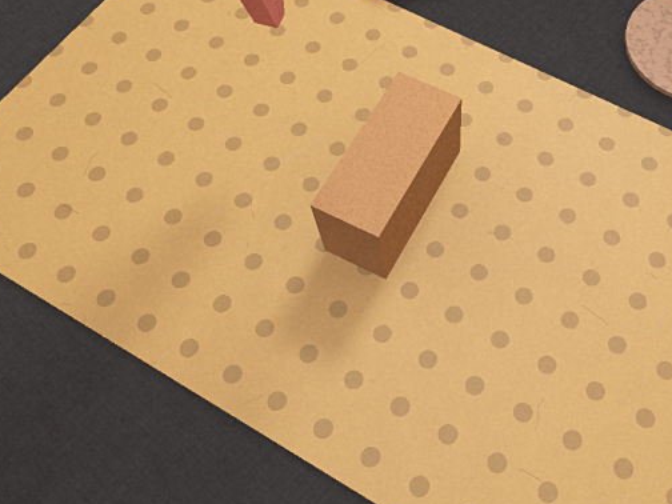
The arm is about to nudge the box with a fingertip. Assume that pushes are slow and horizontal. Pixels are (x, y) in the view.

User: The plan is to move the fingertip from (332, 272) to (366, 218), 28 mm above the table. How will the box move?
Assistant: It slides along with almost no turn.
